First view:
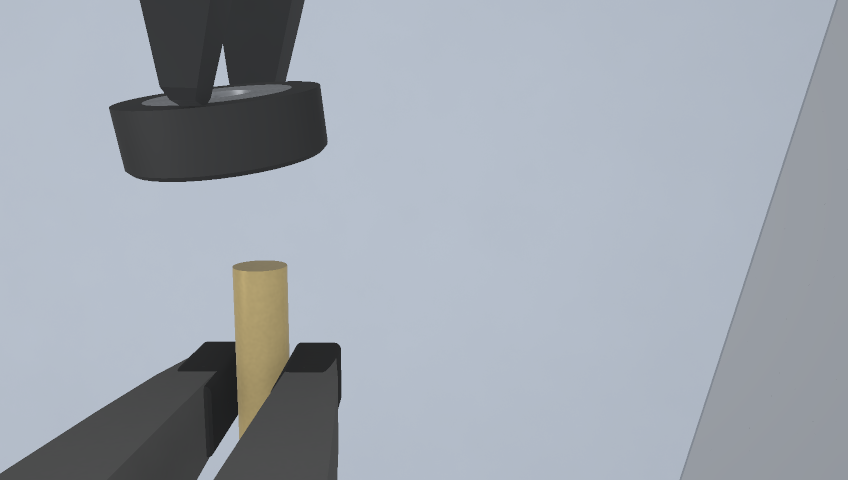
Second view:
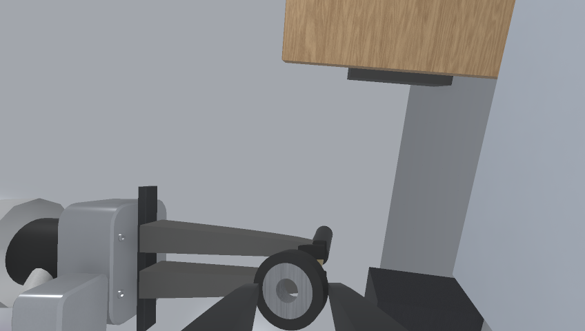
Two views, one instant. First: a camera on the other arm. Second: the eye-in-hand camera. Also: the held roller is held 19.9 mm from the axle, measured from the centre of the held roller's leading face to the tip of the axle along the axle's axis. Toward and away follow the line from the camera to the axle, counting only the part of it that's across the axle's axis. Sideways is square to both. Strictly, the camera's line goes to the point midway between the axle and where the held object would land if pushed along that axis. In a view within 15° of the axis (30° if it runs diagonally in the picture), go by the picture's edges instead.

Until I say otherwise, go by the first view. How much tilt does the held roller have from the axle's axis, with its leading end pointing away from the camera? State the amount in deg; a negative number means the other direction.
9
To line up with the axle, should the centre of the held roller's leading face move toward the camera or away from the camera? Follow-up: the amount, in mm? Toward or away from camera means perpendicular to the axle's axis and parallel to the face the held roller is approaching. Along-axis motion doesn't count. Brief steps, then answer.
The first view: leading end at [230, 157], axle at [260, 265]
The second view: leading end at [294, 284], axle at [310, 277]
Let g be the gap along the axis, d the offset away from the first view's camera, and s the offset to the right in the first view
s ≈ -4.3 mm
In the first view it looks 18.6 mm out along the axis: 0.98 g + 0.21 d = 18.6
In the second view it looks -5.7 mm across the axis (right is positive): 0.83 d + 0.55 s = -5.7
Solving: g = 19.8 mm, d = -4.0 mm
=> Away, 4.0 mm
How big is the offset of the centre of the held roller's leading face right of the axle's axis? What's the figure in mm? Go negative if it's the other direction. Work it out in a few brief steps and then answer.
Leading end at [230, 157], axle at [260, 265]
Gap along the axis ≈ 19.9 mm
Pushed straight on, it lands at [235, 271]
Its miss has a component of 24.8 px left
Scale that way ≈ 5.79 px/mm
Offset = 24.8 / 5.79 = 4.3 mm
=> -4.3
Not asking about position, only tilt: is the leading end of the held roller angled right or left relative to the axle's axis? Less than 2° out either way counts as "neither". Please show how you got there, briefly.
Leading end at [230, 157]
10 mm back along its center line: [219, 97]
If it were straight, that would be at [228, 97]
The difference has a component of 8.8 px left
At about 6.33 px/mm, that's 8.8 / 6.33 = 1.4 mm
Its rear end leans asin(1.4 / 10) = 8° that way, so its leading end points right
=> Right
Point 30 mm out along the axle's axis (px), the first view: [254, 98]
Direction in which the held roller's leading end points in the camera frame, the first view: [0.08, 0.93, 0.35]
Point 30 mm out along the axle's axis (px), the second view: [302, 300]
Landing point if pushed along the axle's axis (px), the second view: [300, 271]
